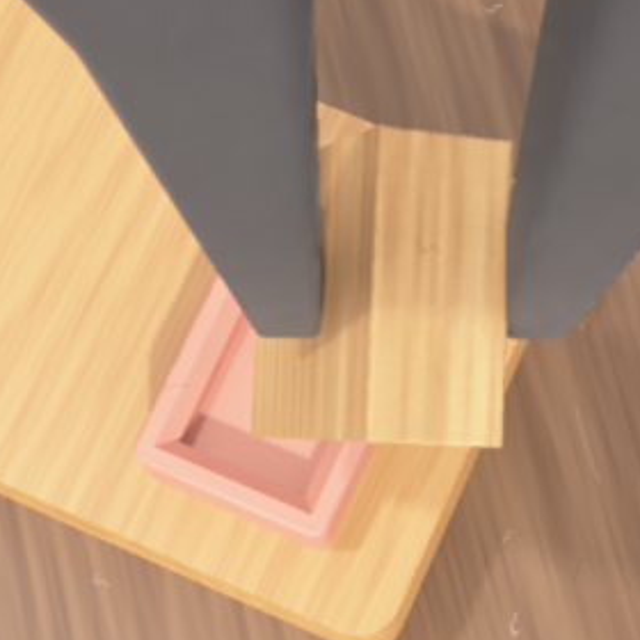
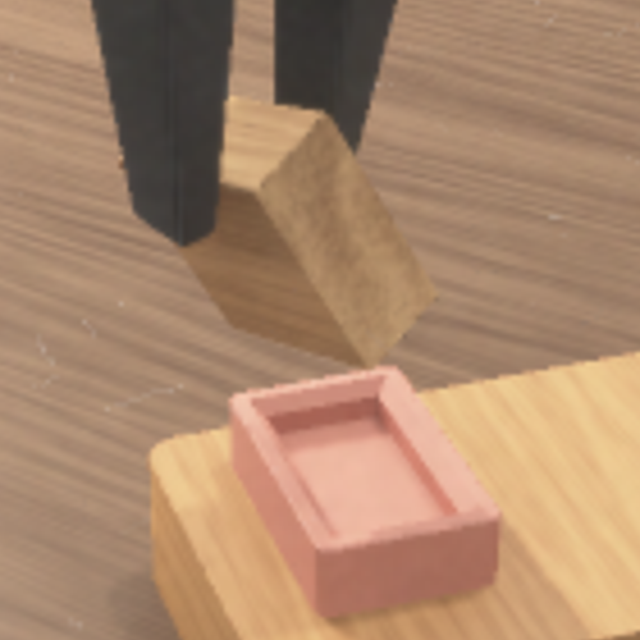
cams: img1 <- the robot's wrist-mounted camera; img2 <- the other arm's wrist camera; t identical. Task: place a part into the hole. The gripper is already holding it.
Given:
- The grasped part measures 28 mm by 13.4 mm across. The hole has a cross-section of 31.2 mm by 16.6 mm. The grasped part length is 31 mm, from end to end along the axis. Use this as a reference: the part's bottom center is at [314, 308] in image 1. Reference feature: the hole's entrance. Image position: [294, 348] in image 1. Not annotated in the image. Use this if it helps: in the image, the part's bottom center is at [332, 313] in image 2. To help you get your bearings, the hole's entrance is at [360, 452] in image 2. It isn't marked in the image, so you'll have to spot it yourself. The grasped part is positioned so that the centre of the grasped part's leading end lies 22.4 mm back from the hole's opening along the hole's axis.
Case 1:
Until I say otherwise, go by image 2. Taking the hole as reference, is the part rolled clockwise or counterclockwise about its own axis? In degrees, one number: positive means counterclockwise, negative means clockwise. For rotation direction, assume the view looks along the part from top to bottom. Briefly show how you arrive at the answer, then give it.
Across its bottom, its midline runs from [299, 350] to [365, 276]
Matched to the hole, that would run from [288, 342] to [376, 283]
So it's rolled about 24° counterclockwise
Answer: +24
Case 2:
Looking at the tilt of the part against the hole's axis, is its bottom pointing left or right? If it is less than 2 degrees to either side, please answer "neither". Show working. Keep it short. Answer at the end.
Bottom at [332, 313]
20 mm back along its center line: [260, 202]
If it were straight, that would be at [335, 172]
The difference has a component of 74.7 px left
At about 8.15 px/mm, that's 74.7 / 8.15 = 9.2 mm
Its top leans asin(9.2 / 20) = 27° that way, so its bottom points right
Answer: Right
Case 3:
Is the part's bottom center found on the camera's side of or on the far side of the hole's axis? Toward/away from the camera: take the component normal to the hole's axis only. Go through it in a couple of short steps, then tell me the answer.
Image 2: bottom at [332, 313], hole at [360, 452]
Image 1: bottom at [314, 308], hole at [294, 348]
Let g be the gap along the axis, d the offset away from image 2's camera, and s the offset to the right in image 2
s ≈ -4.1 mm
In image 2 it looks 17.8 mm out along the axis: 0.83 g + 0.55 d = 17.8
In image 1 it looks 3.3 mm across the axis (right is positive): -0.87 d - 0.49 s = 3.3
Solving: g = 22.4 mm, d = -1.5 mm
Answer: Camera's side
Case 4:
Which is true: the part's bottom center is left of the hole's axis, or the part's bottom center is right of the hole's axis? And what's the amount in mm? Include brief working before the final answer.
Bottom at [332, 313], hole at [360, 452]
Gap along the axis ≈ 22.4 mm
Pushed straight in, it lands at [329, 457]
Its miss has a component of 31.0 px left
Scale that way ≈ 7.49 px/mm
Offset = 31.0 / 7.49 = 4.1 mm
Answer: Left, 4.1 mm
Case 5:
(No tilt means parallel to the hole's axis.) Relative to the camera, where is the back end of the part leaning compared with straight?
Toward the camera
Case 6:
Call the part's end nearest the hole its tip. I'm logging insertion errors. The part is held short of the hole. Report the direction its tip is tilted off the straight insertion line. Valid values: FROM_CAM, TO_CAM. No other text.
FROM_CAM
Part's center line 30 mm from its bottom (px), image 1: [438, 289]
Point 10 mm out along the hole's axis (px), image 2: [362, 389]
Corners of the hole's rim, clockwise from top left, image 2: [265, 404], [378, 383], [462, 503], [340, 526]
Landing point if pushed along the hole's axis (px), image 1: [327, 363]
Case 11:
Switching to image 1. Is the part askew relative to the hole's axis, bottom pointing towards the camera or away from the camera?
Away
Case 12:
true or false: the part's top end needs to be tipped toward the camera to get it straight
false
